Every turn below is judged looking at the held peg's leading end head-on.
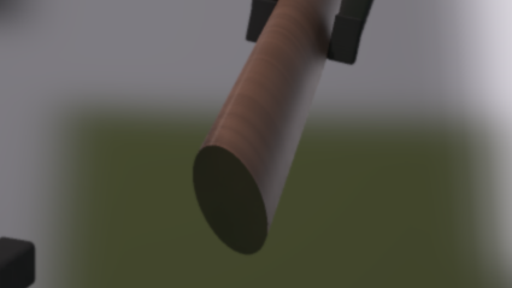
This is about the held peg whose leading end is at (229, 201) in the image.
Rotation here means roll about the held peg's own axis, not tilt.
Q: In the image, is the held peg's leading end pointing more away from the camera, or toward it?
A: toward

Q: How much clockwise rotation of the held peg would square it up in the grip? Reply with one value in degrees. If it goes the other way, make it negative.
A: 18

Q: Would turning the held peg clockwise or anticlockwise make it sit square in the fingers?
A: clockwise
